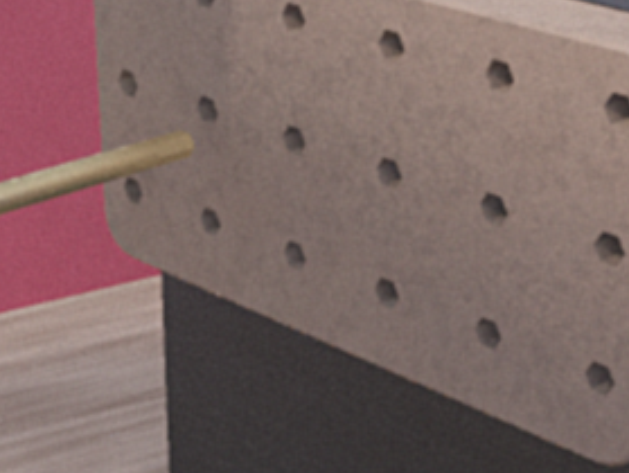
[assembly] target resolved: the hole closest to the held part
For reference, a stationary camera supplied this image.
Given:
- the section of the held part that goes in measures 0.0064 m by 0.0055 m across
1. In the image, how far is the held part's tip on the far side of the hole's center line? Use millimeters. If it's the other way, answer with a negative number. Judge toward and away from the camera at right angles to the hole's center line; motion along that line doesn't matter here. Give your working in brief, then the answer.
Tip at [186, 143], hole at [207, 110]
Gap along the axis ≈ 6.5 mm
Pushed straight in, it lands at [208, 136]
Its miss has a component of 6.8 px away from the camera
Scale that way ≈ 2.78 px/mm
Offset = 6.8 / 2.78 = 2.4 mm
So: 2.4
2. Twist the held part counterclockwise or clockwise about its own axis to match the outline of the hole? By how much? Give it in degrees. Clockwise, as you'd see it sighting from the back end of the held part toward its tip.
Hard to tell from this view: probably between 5 deg clockwise and 25 deg counterclockwise. I'd look again from closer, or from another side.
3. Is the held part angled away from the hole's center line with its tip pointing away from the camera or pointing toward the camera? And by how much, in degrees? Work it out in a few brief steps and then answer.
If it were straight, the held part would be seen about 52° from end-on
It's seen about 54° from end-on
Its back end leans 54 - 52 = 2° away from the camera, so its tip points toward the camera
So: toward, 2 deg
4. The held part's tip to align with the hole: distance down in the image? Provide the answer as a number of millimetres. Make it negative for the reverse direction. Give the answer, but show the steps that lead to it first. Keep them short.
Tip at [186, 143], hole at [207, 110]
Gap along the axis ≈ 6.5 mm
Pushed straight in, it lands at [208, 136]
Its miss has a component of 24.6 px down in the image
Scale that way ≈ 4.47 px/mm
Offset = 24.6 / 4.47 = 5.5 mm
So: -5.5
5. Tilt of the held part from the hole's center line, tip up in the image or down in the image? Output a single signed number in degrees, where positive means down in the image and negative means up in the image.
1
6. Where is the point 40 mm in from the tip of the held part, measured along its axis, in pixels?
[39, 187]
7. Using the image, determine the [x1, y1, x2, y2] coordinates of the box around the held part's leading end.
[178, 130, 195, 156]
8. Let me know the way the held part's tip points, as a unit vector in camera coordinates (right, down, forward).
[0.72, -0.29, 0.63]
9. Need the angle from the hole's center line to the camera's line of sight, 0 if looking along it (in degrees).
51 deg
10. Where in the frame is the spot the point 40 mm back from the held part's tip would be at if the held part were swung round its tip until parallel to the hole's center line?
[42, 189]
